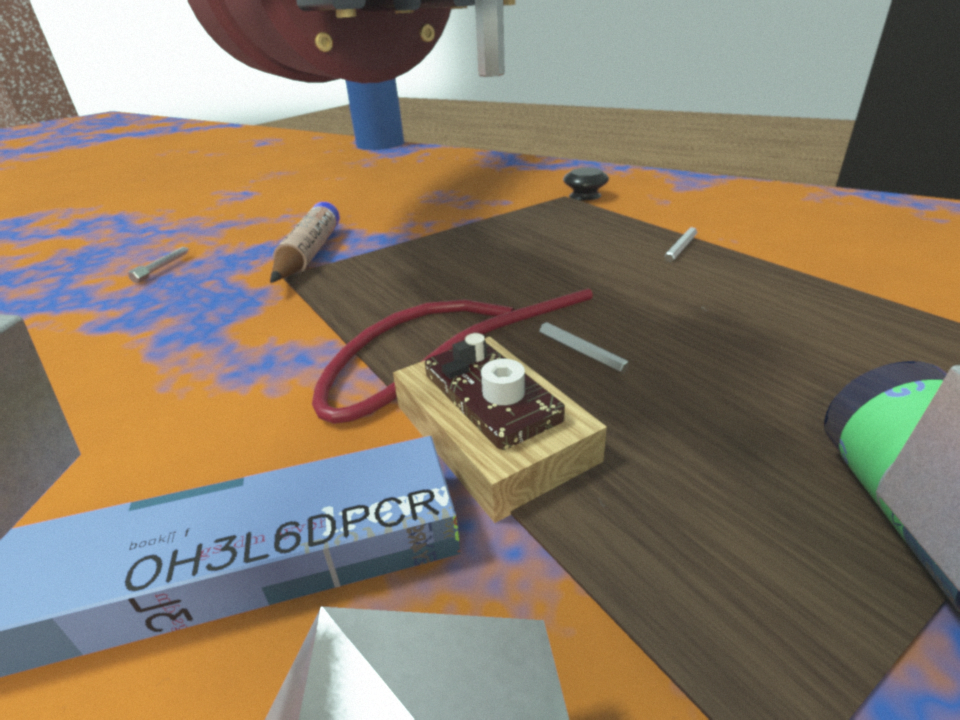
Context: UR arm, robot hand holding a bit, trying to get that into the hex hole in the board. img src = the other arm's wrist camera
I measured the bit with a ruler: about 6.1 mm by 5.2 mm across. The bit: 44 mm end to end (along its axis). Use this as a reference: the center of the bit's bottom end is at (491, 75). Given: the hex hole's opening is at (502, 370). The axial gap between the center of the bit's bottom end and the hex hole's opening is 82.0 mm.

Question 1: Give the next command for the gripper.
It's lined up and straight, so slide it straight in.
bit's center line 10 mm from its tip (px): (489, 24)
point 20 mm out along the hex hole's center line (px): (500, 314)
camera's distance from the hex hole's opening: 17.0 cm
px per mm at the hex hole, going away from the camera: 1.8
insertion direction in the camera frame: [0.05, 0.83, 0.55]
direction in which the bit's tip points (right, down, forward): [0.05, 0.83, 0.55]
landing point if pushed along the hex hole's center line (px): (502, 370)
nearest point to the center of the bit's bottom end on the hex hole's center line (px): (491, 75)
